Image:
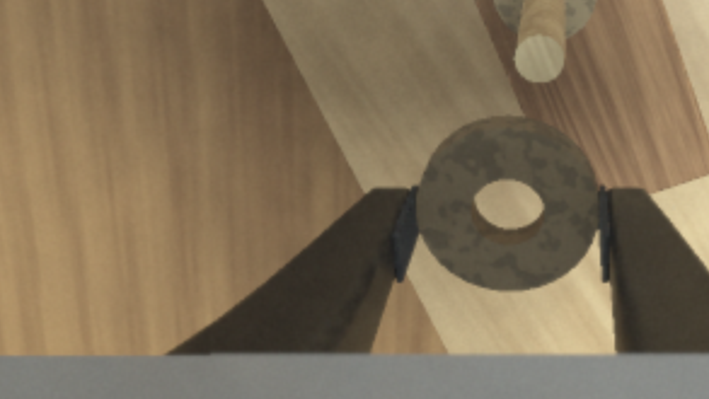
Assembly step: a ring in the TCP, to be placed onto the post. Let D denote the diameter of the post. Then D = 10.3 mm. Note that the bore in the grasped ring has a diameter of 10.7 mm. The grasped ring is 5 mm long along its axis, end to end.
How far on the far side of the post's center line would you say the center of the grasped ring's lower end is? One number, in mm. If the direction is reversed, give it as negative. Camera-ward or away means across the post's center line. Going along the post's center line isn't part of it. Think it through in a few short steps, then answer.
Leading end at (510, 197), post at (539, 59)
Gap along the axis ≈ 58.6 mm
Pushed straight on, it lands at (525, 69)
Its miss has a component of 11.4 px to the far side
Scale that way ≈ 4.57 px/mm
Offset = 11.4 / 4.57 = 2.5 mm
So: 2.5

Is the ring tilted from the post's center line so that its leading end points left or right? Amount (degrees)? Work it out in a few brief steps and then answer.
Leading end at (510, 197)
10 mm back along its center line: (505, 228)
If it were straight, that would be at (506, 229)
The difference has a component of 1.1 px left
At about 7.09 px/mm, that's 1.1 / 7.09 = 0.2 mm
Its back end leans asin(0.2 / 10) = 1° that way, so its leading end points right
So: Right, 1 deg

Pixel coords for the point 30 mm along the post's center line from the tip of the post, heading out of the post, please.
(535, 113)

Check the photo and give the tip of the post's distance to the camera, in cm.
19.6 cm
